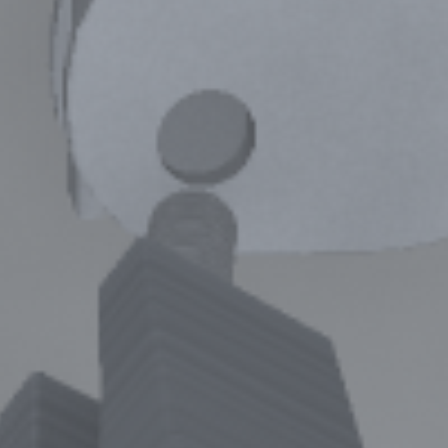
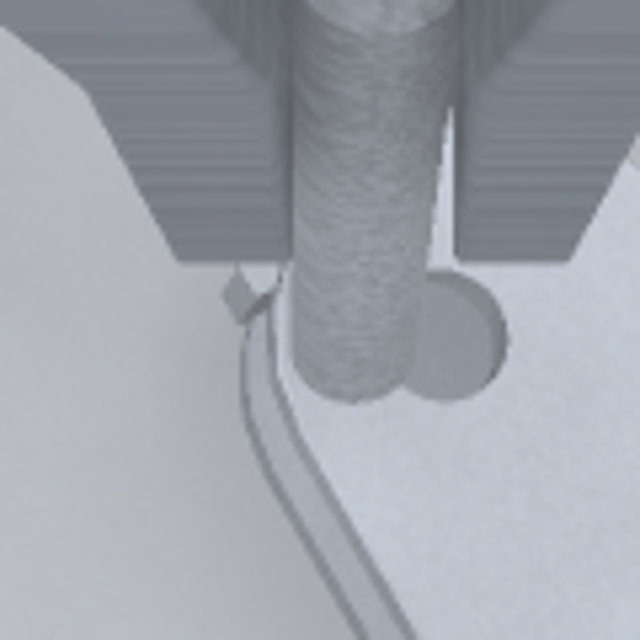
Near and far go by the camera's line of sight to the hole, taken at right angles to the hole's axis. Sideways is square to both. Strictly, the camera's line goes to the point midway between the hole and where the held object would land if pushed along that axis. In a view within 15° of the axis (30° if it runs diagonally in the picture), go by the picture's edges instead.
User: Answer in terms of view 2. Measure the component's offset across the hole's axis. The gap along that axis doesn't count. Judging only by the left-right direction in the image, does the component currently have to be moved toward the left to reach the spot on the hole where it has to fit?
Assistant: No
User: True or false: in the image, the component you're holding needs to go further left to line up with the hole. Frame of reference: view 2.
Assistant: False
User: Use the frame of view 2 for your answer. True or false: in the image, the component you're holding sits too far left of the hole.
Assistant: True
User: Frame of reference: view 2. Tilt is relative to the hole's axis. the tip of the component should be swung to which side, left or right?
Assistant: left
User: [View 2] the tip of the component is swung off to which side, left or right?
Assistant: right
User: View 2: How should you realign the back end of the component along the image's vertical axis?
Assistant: Tilt it down
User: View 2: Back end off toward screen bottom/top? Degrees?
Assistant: Toward screen top, 11°
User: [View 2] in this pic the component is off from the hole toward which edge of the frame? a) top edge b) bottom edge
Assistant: b
